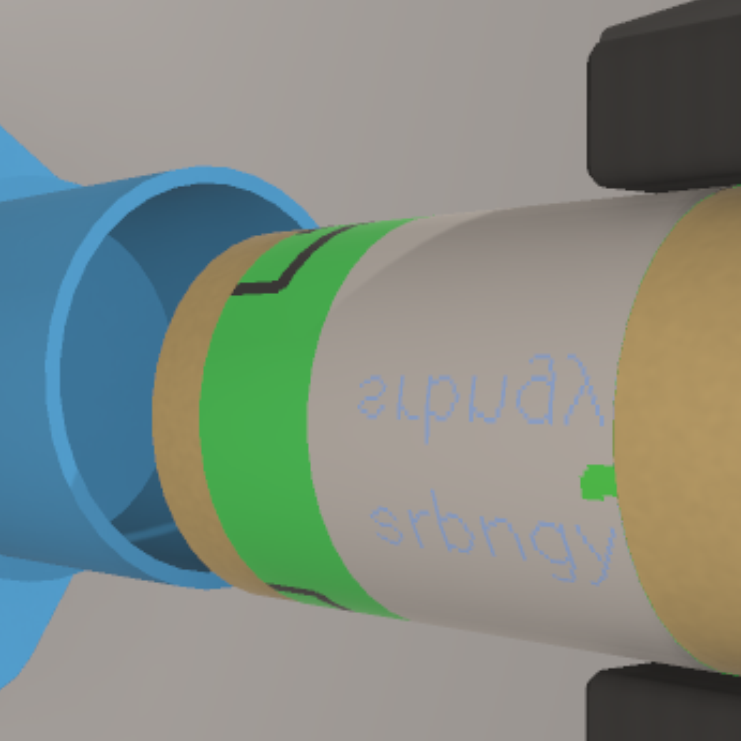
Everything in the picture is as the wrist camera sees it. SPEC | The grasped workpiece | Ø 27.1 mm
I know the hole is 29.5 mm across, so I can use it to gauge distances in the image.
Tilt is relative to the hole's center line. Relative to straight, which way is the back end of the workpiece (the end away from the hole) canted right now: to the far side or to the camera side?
Far side
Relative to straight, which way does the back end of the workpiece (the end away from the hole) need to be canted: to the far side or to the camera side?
Camera side
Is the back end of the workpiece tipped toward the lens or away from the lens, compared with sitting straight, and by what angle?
Away from the lens, 3.3°
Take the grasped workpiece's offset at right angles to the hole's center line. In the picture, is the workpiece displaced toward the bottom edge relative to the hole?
Yes
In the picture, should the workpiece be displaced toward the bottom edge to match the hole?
No
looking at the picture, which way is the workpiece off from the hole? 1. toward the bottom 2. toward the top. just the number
1
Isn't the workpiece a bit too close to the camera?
No
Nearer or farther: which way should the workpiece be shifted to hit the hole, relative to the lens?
Nearer
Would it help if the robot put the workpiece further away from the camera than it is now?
No
